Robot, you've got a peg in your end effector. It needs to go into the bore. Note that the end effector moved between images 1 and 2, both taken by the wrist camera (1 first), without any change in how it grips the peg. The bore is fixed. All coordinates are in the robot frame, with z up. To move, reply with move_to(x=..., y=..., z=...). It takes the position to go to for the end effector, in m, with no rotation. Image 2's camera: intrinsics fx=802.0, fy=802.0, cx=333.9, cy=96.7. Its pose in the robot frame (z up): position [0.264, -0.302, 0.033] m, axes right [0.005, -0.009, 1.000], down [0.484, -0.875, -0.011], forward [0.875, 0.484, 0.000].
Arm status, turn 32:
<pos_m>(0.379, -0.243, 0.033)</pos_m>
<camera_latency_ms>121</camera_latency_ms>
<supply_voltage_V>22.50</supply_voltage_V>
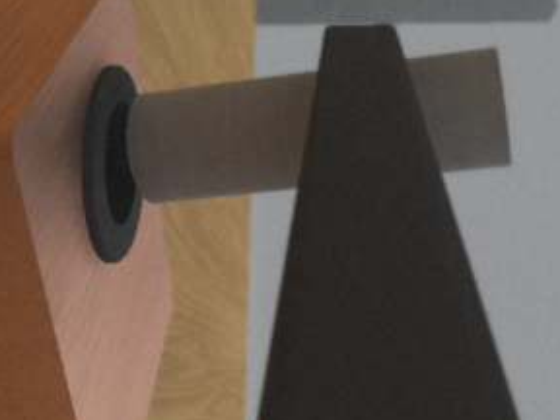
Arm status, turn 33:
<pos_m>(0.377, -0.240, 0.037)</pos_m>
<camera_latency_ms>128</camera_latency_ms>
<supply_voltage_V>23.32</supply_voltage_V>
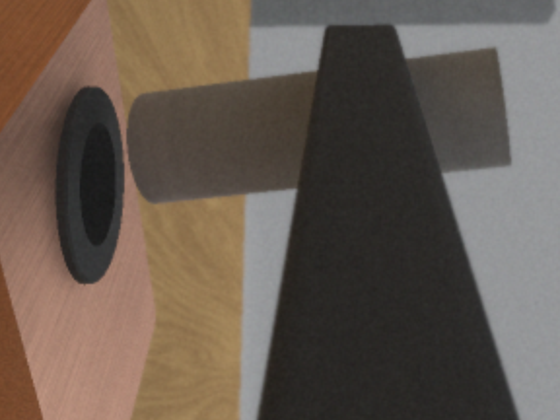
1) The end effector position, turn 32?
(0.379, -0.243, 0.033)
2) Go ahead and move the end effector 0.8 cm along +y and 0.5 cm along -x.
move_to(x=0.372, y=-0.232, z=0.037)
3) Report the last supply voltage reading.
23.32 V
